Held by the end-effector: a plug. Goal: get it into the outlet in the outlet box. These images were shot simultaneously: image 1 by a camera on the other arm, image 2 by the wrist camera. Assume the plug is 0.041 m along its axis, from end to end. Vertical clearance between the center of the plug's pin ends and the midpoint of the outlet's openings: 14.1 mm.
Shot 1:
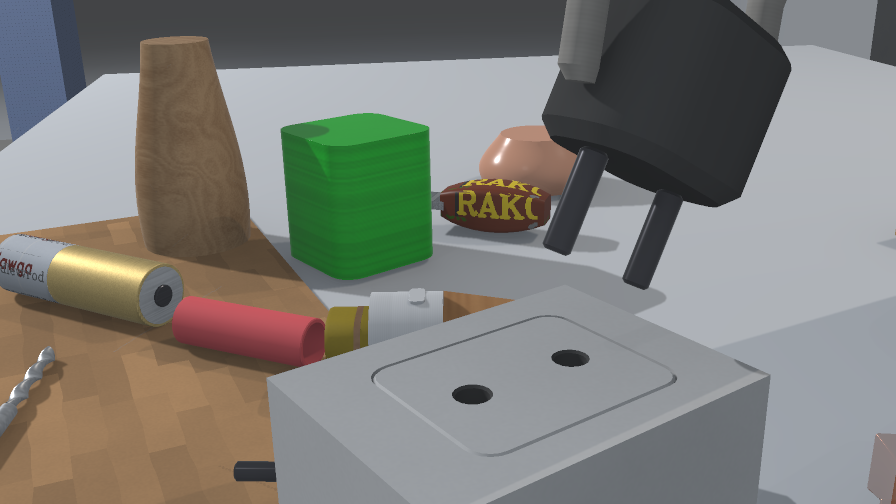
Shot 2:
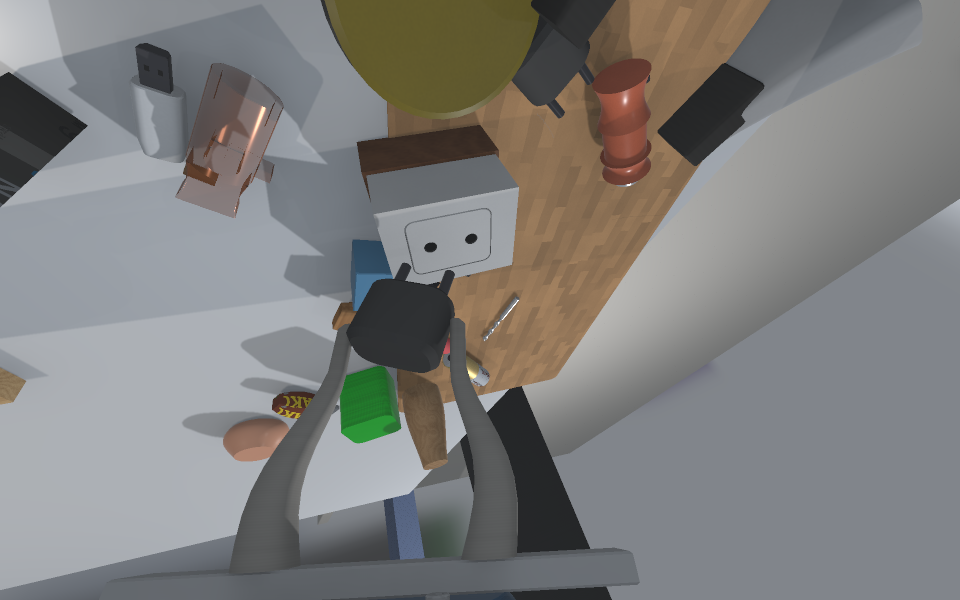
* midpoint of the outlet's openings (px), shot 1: [523, 375]
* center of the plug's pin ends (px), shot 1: [596, 269]
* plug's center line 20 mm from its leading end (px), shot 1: [645, 147]
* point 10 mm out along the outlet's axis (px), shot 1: [523, 314]
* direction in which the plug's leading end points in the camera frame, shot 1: [-0.37, 0.93, 0.01]
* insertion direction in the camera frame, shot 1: [0.02, 0.94, 0.34]
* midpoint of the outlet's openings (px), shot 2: [451, 243]
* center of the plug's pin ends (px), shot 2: [428, 269]
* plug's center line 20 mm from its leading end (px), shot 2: [412, 306]
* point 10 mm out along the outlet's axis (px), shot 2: [456, 257]
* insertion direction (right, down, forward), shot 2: [-0.30, -0.73, 0.61]
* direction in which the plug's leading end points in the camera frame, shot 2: [0.22, -0.77, 0.59]
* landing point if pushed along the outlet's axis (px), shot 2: [421, 247]
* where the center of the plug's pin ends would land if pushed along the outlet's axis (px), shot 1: [593, 353]
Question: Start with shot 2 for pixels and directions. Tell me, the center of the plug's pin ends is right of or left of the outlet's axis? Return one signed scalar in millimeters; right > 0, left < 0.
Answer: -13.1
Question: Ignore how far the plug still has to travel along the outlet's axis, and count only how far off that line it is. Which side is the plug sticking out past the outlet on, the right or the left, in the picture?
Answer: left
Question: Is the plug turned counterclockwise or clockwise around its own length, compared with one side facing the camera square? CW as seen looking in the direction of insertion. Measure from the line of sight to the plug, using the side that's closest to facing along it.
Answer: counterclockwise
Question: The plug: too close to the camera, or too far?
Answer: Too close
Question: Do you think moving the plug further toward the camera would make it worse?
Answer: Yes
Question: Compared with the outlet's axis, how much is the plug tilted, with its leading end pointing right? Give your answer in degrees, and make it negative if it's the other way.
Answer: +30
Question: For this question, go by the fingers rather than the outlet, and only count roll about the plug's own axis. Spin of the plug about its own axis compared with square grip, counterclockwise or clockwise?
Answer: clockwise
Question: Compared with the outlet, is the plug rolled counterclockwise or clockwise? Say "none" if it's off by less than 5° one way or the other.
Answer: none
